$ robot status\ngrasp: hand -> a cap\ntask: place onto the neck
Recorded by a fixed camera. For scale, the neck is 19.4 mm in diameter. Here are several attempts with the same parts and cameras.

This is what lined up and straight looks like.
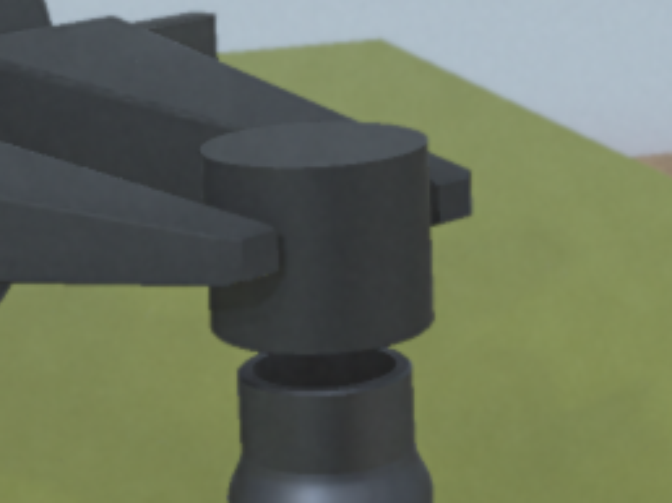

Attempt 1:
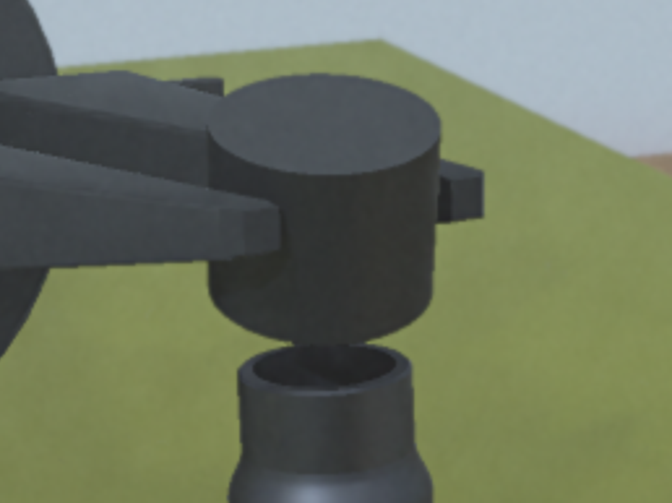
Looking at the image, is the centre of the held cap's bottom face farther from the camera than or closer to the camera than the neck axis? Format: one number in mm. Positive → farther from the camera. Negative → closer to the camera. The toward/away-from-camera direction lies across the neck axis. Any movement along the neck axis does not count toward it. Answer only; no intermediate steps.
0
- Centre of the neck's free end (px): (324, 365)

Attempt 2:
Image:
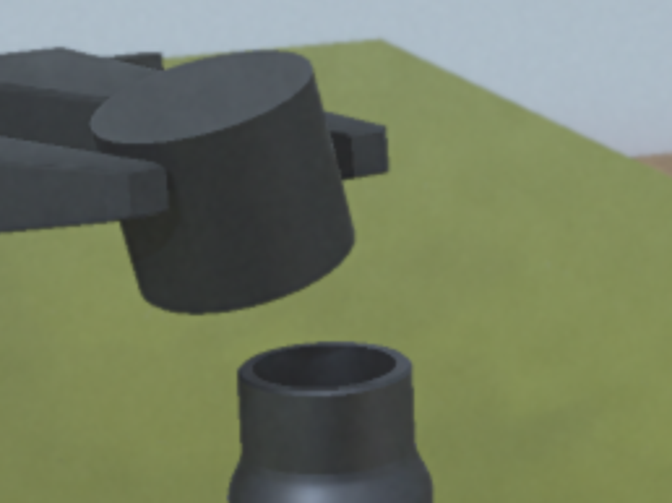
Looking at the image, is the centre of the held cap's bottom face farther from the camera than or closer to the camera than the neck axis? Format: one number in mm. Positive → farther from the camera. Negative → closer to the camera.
3
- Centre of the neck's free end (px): (324, 365)

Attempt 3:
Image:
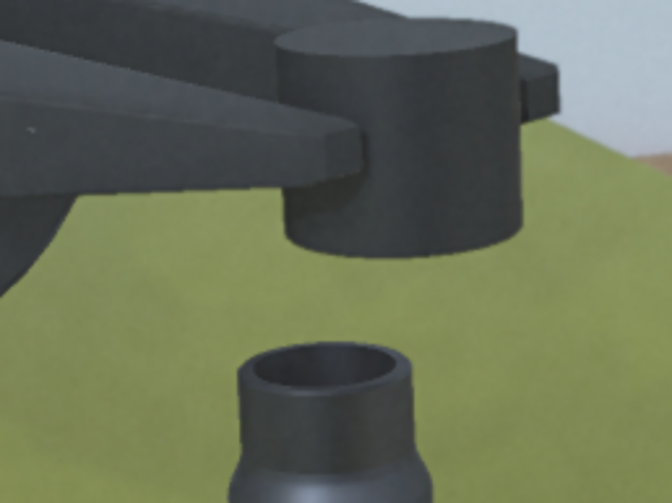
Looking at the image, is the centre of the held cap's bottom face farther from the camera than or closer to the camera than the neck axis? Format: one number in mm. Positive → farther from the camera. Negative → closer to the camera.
-12
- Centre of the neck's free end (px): (324, 365)

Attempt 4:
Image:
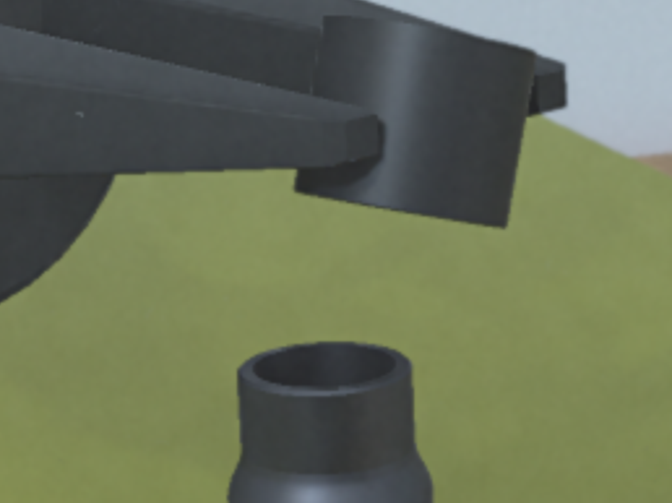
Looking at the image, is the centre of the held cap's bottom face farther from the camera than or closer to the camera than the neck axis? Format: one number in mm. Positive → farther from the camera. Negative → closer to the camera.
11
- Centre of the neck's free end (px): (324, 365)

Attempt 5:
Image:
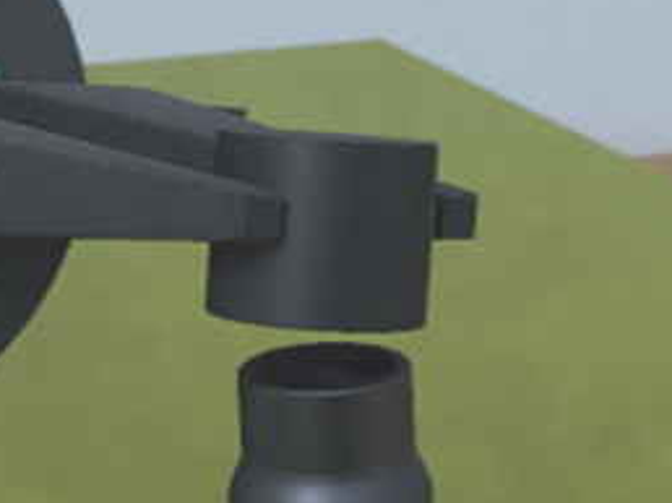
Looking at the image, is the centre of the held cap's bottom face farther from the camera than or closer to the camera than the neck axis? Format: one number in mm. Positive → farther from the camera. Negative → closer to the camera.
2
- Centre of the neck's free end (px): (324, 365)

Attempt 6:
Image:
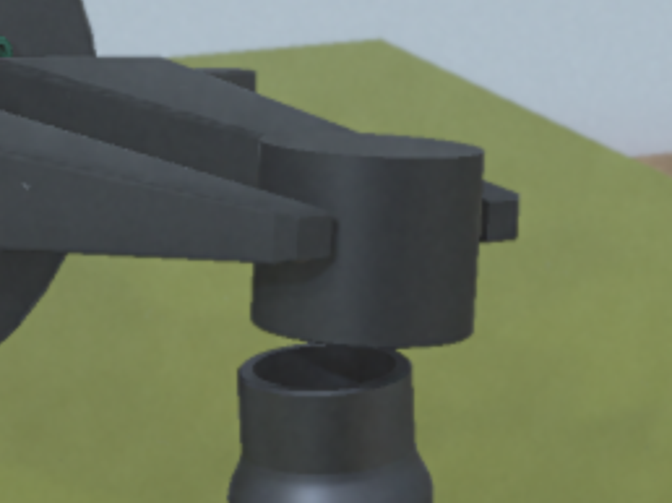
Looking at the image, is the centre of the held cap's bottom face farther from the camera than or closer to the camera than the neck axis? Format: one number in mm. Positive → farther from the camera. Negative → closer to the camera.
1
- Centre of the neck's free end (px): (324, 365)

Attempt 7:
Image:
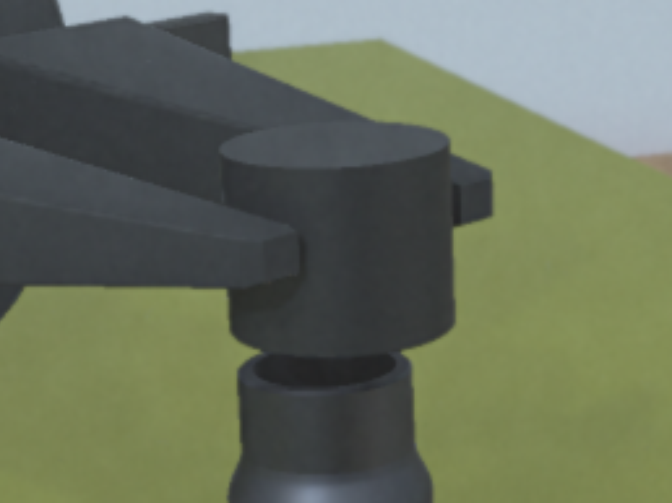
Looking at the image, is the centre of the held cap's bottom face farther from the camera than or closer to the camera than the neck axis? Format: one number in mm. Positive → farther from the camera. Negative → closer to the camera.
-2
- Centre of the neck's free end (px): (324, 365)
